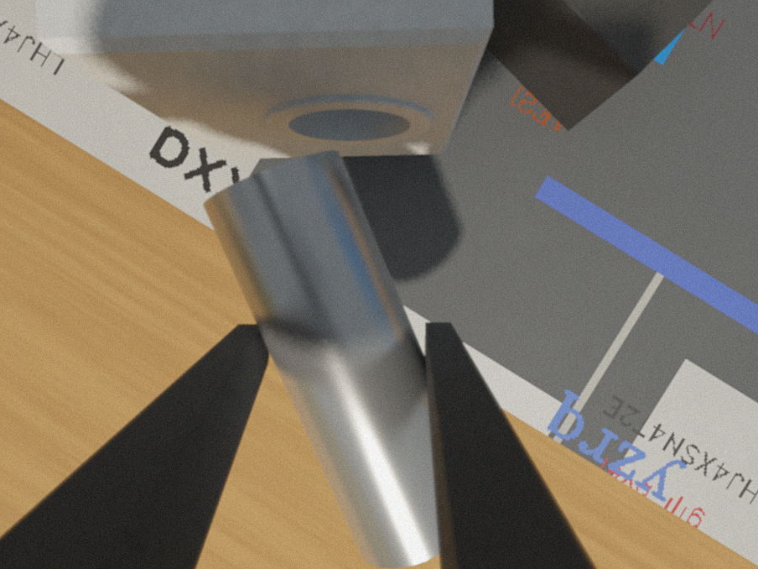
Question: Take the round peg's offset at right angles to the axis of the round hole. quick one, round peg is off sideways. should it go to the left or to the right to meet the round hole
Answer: to the right
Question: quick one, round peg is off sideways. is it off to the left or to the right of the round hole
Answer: to the left
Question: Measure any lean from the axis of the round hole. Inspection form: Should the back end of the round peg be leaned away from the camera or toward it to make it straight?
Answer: The back end should be leaned 2° toward the camera.
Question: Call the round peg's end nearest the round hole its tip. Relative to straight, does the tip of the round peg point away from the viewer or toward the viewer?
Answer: toward
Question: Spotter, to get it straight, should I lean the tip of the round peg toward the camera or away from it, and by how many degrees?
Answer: Away from the camera, 2°
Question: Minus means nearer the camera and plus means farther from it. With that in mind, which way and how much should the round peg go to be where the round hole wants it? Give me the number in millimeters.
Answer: +19.9 mm
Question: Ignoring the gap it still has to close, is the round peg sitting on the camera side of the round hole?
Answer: Yes
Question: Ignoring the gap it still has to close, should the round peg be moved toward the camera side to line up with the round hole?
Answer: No
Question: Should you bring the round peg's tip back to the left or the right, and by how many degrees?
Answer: The right, 22°
